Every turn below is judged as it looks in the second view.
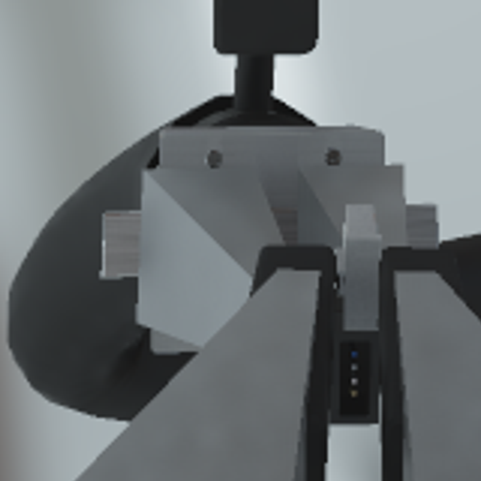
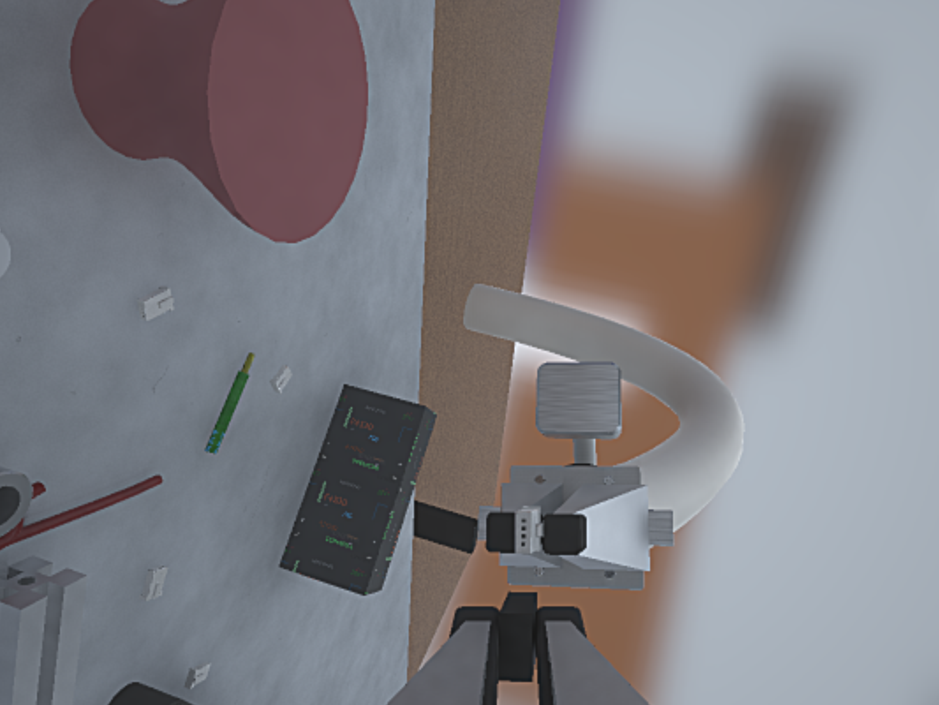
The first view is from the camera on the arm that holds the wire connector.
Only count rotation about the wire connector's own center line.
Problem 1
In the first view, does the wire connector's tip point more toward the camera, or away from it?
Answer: away

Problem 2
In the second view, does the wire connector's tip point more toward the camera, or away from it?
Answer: toward
